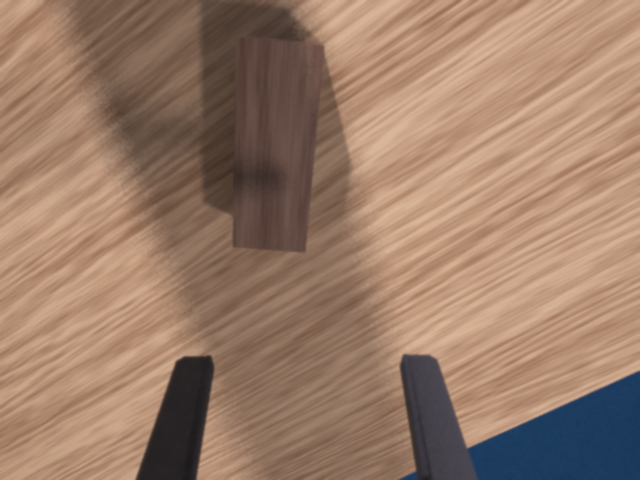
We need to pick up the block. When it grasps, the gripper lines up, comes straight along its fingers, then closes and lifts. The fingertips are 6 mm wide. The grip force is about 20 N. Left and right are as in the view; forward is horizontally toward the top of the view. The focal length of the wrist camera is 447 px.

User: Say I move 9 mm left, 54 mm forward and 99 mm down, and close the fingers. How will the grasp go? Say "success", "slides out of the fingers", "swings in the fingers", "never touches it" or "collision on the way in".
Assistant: success

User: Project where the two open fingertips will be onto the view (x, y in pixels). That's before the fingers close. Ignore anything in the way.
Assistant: (224, 95) and (343, 96)

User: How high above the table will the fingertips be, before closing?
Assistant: 5 mm

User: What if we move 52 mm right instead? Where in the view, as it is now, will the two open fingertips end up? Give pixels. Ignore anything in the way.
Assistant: (412, 357) and (596, 356)

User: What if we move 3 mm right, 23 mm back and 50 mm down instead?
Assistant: (253, 320) and (380, 319)
